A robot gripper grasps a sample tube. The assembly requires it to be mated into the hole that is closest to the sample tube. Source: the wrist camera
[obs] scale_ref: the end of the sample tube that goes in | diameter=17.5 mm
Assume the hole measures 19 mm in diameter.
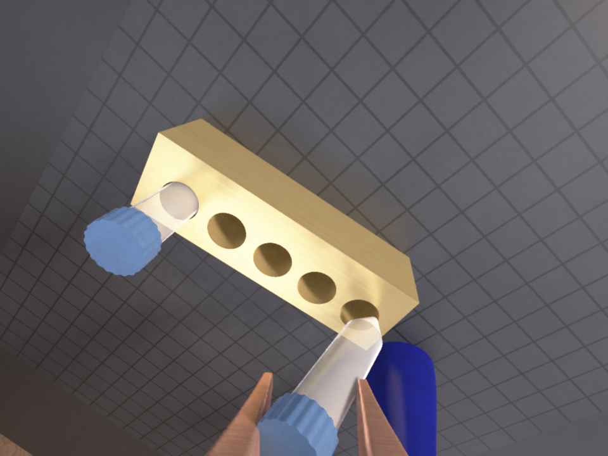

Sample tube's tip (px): (373, 320)
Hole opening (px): (359, 315)
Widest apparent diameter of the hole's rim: 40 px
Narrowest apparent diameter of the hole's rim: 30 px
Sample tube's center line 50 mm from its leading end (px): (329, 387)
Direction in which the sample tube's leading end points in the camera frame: [0.48, -0.22, 0.85]
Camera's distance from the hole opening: 16.9 cm
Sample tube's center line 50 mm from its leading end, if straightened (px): (375, 421)
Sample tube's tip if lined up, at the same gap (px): (359, 320)
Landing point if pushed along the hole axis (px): (373, 316)

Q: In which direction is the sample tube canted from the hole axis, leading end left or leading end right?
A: Right

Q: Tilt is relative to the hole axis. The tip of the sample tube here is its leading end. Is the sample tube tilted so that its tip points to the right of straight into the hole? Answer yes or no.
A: yes

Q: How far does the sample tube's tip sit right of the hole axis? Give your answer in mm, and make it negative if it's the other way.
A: 6.6

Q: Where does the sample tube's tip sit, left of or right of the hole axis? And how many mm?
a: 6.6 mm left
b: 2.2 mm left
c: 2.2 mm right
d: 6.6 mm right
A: d

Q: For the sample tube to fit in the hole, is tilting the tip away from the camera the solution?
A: No

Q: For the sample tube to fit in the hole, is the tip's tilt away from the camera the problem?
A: Yes

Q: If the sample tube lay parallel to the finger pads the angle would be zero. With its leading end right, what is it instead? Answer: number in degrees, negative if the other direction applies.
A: 24.8
